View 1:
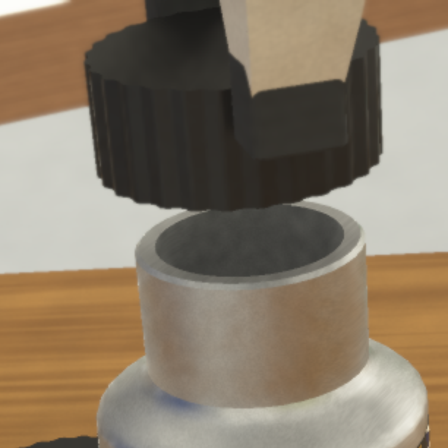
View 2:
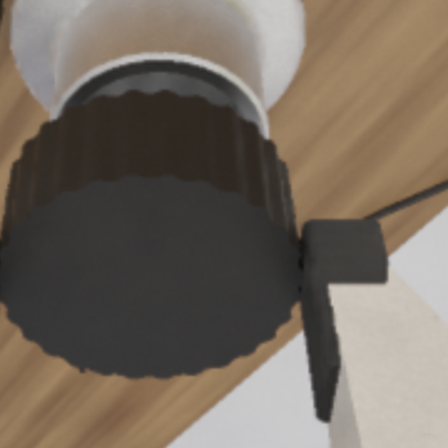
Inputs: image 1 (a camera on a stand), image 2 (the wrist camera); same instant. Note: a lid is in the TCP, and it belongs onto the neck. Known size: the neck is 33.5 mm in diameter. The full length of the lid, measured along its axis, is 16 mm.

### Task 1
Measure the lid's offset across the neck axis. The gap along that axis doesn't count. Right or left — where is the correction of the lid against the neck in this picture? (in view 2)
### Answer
Right
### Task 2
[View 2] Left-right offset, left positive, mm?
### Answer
1.4 mm
